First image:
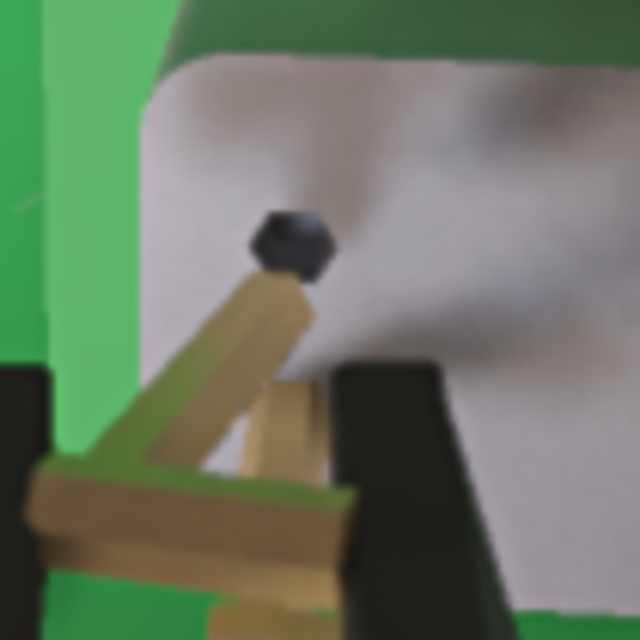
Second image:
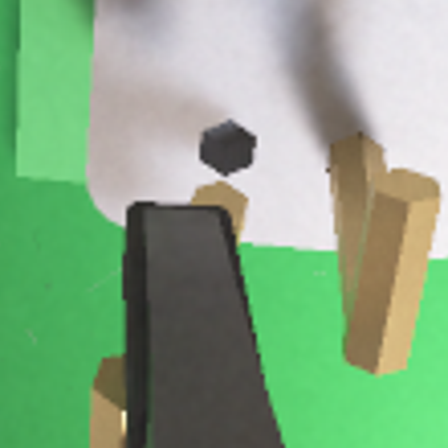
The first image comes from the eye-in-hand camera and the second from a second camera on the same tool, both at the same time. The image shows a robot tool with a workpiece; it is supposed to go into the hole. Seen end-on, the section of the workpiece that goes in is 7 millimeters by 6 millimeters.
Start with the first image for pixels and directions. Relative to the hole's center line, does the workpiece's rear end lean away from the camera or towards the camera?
towards
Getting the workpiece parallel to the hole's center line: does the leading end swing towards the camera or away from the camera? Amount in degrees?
towards, 8°
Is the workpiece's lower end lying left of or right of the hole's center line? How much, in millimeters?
left, 1 mm
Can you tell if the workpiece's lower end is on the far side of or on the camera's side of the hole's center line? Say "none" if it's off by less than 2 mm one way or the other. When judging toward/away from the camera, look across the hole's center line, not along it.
none
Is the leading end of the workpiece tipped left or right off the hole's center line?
right
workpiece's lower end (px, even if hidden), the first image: (273, 309)
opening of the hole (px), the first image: (293, 247)
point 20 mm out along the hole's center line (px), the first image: (276, 361)
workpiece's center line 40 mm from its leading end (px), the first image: (116, 494)
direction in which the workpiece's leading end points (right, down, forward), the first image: [0.25, -0.13, 0.96]
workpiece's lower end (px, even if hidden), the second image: (221, 202)
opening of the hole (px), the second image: (227, 148)
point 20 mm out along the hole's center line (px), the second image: (224, 231)
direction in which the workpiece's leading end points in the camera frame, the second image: [0.24, -0.63, 0.74]
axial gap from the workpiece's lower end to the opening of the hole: 12 mm
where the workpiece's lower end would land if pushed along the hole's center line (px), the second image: (223, 153)
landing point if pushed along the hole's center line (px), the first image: (284, 242)
